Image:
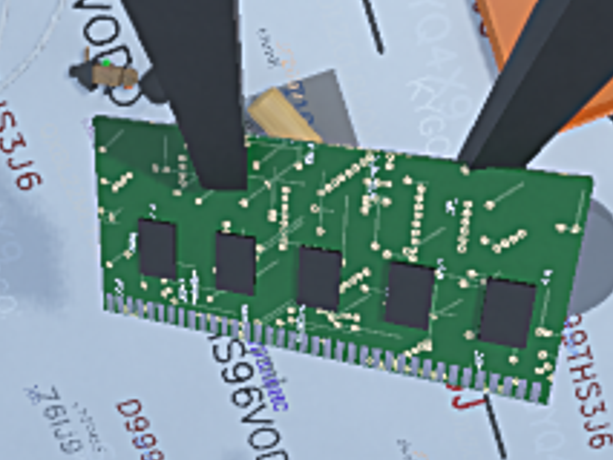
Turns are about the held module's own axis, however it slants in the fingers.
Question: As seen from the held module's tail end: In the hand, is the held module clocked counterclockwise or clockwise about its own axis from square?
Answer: clockwise
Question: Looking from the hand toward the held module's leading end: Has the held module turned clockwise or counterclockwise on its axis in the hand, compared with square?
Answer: clockwise
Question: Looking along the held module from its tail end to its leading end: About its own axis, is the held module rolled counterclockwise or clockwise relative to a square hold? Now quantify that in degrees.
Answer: 14.5° clockwise
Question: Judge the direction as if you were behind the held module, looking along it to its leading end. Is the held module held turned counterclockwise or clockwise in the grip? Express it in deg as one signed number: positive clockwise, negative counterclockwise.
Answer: 14.5
